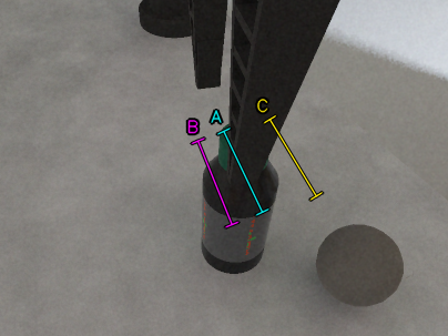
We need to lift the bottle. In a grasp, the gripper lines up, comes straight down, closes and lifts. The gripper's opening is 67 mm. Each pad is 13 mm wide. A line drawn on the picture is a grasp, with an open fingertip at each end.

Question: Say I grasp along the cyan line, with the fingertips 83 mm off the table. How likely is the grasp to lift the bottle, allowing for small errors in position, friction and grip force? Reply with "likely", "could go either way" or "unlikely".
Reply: likely
